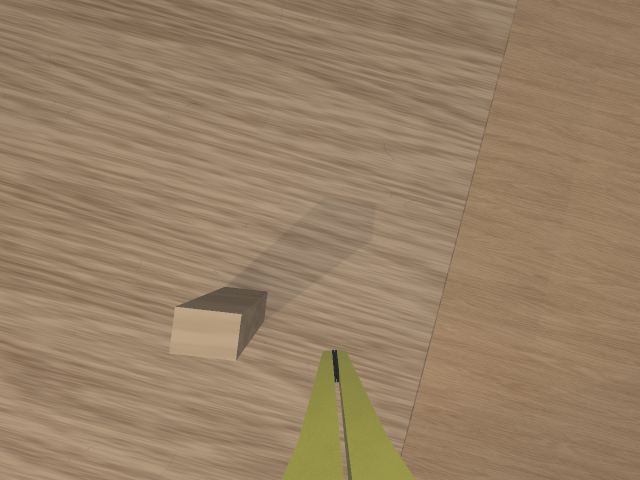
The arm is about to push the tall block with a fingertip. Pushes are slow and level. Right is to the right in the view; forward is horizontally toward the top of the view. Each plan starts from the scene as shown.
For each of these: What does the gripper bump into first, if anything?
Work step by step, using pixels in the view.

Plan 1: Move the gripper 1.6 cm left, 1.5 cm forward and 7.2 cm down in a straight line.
Path of the gripper's tip: (334, 354) to (306, 305)
Height above the table: 13.6 cm to 6.4 cm
Nothing is in the way.
Answer: Nothing

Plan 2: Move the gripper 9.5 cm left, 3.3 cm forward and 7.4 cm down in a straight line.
Path of the gripper's tip: (334, 354) to (199, 279)
Height above the table: 13.6 cm to 6.1 cm
After 5.9 cm, a finger hits the tall block at (240, 319).
Answer: The tall block

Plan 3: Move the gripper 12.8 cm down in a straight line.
Path of the gripper's tip: (334, 354) to (326, 312)
Height above the table: 13.6 cm to 0.8 cm
Nothing is in the way.
Answer: Nothing

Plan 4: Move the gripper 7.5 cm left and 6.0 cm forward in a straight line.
Path of the gripper's tip: (334, 354) to (191, 240)
Height above the table: 13.6 cm to 13.6 cm
Nothing is in the way.
Answer: Nothing
